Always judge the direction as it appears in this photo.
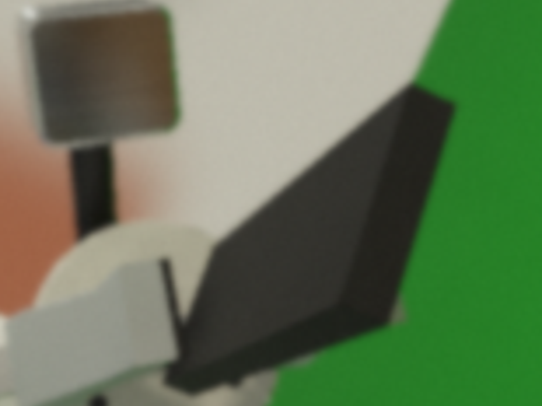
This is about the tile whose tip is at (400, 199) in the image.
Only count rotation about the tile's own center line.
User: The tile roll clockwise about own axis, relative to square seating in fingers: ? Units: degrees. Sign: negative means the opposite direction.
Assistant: 32

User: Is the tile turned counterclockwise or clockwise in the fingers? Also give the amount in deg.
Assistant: 32° clockwise
